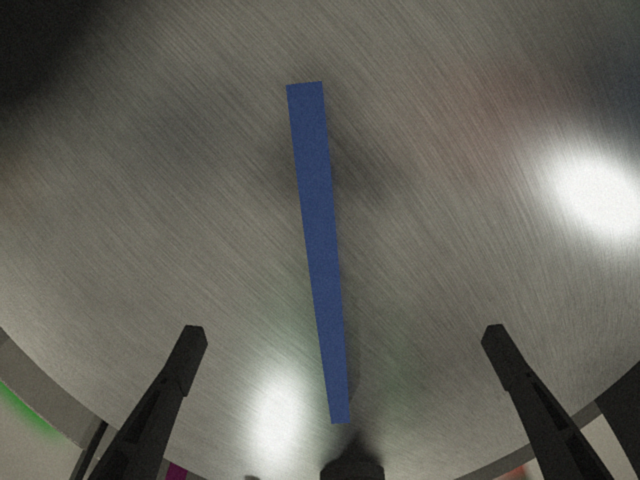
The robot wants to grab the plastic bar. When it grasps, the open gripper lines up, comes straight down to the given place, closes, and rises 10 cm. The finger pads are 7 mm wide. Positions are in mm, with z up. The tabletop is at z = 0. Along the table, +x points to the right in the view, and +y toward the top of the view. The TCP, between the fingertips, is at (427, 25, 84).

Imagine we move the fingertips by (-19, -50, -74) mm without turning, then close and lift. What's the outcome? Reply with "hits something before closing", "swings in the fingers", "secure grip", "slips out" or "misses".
secure grip

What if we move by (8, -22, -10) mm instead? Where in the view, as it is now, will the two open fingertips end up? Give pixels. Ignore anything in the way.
(241, 357) and (475, 353)

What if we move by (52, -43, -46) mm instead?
(338, 338) and (502, 328)
